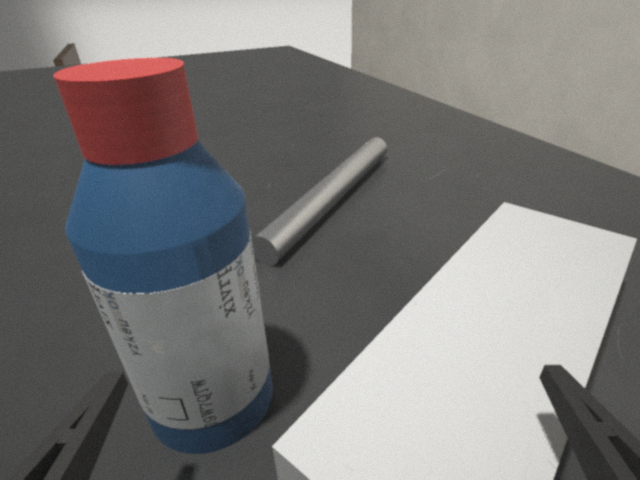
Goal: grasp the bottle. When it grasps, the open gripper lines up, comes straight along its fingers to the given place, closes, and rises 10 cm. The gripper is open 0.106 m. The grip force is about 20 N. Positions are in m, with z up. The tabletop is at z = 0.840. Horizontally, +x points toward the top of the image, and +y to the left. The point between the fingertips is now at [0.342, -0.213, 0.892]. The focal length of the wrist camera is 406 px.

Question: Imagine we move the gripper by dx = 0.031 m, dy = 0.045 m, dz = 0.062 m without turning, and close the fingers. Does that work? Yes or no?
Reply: Yes
